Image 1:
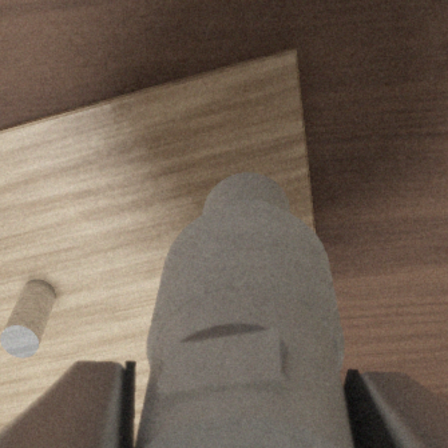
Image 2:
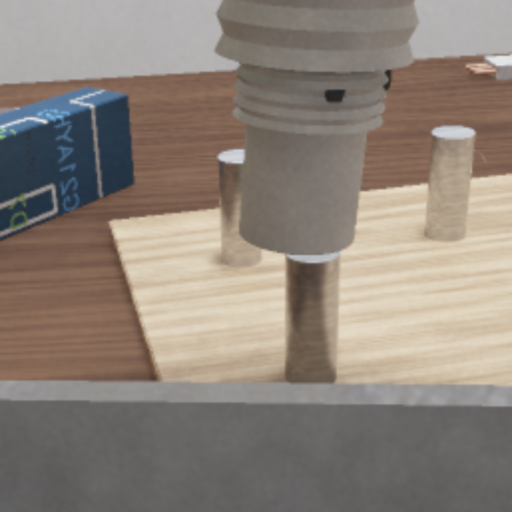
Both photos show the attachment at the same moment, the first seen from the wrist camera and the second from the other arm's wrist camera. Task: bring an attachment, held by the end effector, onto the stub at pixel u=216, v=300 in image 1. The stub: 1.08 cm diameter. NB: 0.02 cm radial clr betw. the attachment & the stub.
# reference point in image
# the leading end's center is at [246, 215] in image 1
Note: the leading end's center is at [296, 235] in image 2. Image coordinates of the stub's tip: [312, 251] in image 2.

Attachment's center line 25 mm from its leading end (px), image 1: [244, 272]
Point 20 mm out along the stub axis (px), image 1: [219, 340]
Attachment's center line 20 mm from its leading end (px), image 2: [307, 113]
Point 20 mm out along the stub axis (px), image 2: [314, 153]
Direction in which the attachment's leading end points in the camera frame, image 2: [-0.02, 0.91, 0.42]
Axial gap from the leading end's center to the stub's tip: 15.7 mm
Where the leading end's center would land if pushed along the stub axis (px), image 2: [295, 320]
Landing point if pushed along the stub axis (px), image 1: [240, 191]

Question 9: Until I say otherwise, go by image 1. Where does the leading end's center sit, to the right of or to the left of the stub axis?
Right

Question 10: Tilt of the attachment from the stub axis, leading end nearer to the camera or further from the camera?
Nearer

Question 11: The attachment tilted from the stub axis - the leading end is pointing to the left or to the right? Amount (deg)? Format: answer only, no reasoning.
Right, 5°

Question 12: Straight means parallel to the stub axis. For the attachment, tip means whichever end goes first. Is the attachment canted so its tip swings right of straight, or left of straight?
Right

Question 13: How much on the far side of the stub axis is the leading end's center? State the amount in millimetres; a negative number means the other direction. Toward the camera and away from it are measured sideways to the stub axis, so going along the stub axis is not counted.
-27.6

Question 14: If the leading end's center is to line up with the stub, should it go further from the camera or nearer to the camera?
Further

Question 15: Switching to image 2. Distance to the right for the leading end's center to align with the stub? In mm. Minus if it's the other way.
3.0

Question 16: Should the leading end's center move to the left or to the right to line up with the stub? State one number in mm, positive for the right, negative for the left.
3.0

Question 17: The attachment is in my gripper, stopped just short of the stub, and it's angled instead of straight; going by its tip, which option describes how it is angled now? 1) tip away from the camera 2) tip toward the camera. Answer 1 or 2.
2

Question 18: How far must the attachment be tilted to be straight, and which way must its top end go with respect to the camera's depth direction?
4 degrees, top end toward the camera
